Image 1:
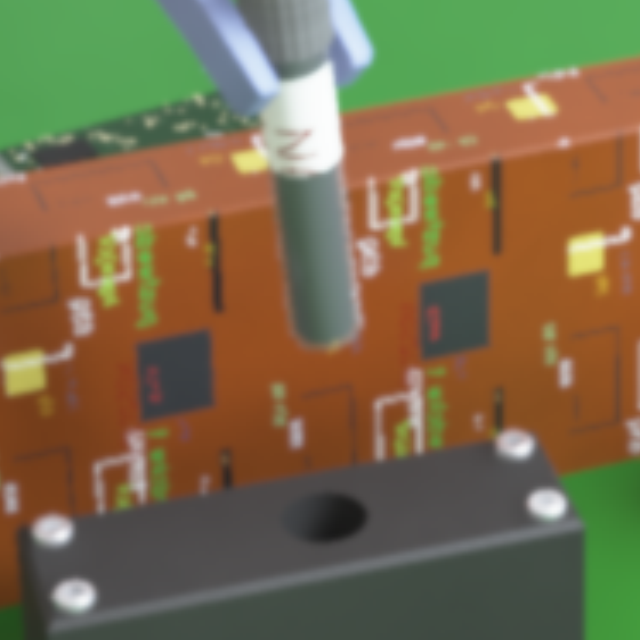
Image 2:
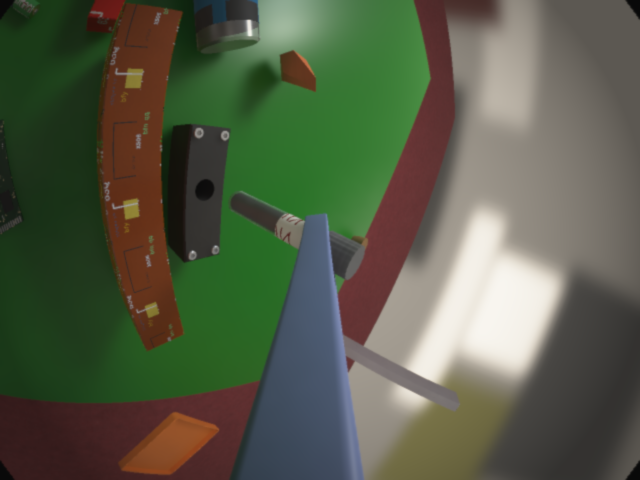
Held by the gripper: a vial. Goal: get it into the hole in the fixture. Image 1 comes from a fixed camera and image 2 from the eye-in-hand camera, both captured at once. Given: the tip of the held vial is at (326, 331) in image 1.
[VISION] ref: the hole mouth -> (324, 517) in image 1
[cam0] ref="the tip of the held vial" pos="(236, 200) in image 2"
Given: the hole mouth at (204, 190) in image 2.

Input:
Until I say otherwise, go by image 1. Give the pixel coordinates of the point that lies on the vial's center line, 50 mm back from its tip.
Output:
(294, 84)

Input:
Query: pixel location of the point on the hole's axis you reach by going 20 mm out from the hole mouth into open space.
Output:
(321, 421)

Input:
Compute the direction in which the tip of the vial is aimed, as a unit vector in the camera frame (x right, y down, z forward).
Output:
[0.03, 0.85, 0.53]

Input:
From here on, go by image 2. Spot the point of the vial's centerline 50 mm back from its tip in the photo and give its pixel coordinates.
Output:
(307, 238)

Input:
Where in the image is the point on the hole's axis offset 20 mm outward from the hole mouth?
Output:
(219, 196)

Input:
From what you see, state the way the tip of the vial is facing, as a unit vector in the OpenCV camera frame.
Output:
[-0.80, -0.41, 0.43]

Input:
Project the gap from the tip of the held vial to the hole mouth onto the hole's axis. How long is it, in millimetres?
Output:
38 mm

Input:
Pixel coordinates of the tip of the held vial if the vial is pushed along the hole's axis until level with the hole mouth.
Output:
(205, 188)

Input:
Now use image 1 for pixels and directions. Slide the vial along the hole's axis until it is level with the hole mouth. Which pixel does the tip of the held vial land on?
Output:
(332, 516)

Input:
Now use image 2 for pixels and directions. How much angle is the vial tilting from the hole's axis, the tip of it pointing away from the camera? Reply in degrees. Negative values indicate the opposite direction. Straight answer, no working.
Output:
-5

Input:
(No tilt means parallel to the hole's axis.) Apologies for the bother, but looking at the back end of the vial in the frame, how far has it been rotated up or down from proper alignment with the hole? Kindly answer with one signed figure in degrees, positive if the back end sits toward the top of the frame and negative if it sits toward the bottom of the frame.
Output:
-3°

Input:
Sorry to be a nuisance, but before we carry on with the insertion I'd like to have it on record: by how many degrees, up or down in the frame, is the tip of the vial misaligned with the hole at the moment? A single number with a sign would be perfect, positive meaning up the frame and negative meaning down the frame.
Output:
+3°

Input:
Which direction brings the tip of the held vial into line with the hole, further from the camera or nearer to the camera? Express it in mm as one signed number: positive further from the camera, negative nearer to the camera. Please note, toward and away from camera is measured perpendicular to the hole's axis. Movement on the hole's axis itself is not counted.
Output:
1
